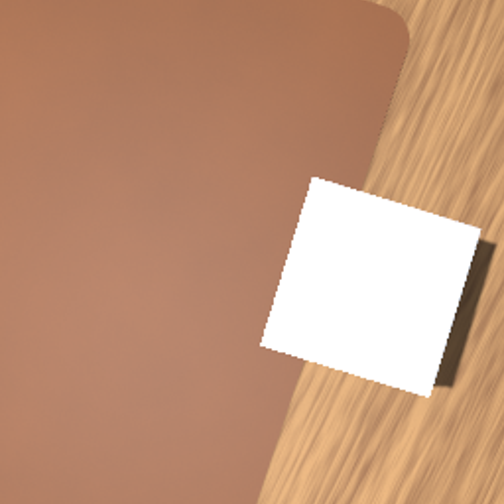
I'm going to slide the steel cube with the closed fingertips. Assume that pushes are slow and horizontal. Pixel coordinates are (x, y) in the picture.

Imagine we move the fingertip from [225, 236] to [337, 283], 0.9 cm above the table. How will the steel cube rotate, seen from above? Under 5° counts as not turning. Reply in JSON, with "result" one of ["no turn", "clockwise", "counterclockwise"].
{"result": "no turn"}
